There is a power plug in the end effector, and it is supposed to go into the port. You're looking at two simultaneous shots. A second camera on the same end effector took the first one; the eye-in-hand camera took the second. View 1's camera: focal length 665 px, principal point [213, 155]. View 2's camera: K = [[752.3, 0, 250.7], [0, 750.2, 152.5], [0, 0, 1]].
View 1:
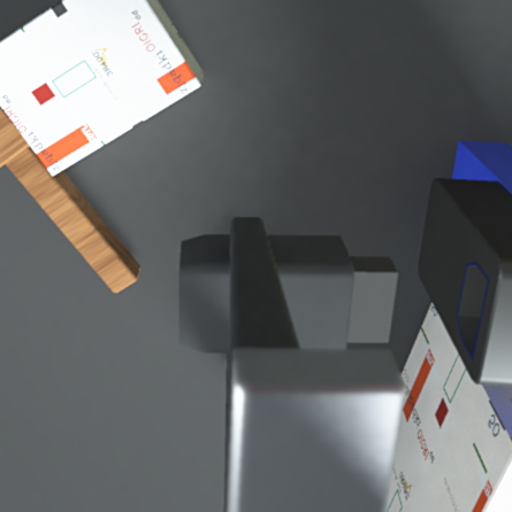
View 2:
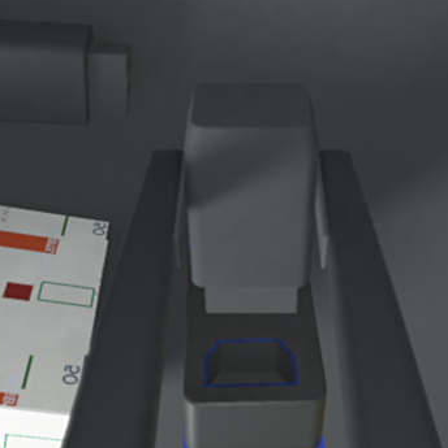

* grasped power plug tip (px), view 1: [387, 294]
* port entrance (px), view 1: [470, 305]
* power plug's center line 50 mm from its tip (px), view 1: [185, 292]
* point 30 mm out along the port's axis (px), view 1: [347, 297]
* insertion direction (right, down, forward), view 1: [1.00, 0.05, -0.02]
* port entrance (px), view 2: [249, 362]
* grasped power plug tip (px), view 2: [251, 293]
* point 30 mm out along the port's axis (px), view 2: [253, 268]
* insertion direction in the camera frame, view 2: [-0.02, 0.84, 0.55]
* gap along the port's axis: 19.7 mm
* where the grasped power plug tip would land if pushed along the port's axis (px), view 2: [249, 352]
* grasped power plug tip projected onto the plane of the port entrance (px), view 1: [467, 298]
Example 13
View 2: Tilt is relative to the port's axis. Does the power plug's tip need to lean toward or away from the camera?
It needs to lean toward the camera.
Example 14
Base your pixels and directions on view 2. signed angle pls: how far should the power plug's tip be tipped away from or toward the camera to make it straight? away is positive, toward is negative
-3°
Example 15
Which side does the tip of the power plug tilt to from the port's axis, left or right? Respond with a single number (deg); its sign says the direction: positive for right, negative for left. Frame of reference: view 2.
+1
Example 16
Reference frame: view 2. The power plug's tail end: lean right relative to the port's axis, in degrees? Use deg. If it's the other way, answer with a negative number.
-1
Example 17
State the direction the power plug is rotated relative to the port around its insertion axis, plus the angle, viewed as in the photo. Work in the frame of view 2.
clockwise, 3°
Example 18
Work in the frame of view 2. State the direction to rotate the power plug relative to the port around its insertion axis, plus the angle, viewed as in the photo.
counterclockwise, 3°
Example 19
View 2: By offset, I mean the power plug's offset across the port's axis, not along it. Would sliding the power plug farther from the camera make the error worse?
Yes
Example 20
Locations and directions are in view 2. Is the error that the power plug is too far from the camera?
Yes
